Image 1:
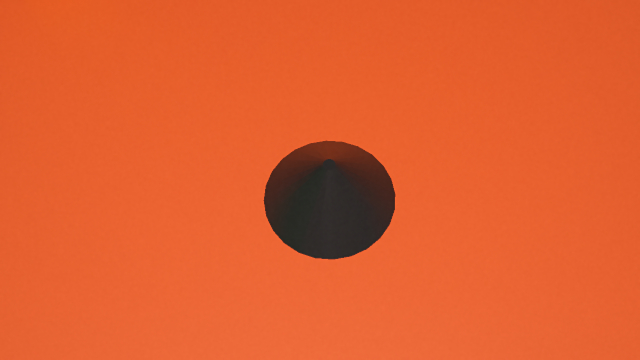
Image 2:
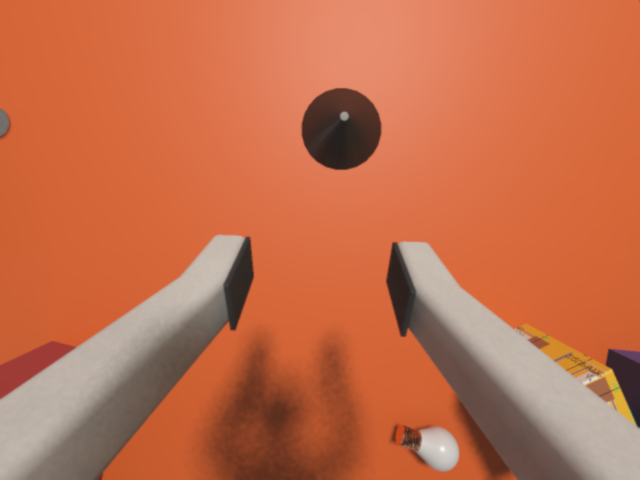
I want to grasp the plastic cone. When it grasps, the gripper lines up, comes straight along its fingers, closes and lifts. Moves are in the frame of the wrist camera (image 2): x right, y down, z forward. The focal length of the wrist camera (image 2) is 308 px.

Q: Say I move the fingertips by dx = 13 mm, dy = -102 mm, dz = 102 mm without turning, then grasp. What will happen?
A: The fingers miss it, and close on air.
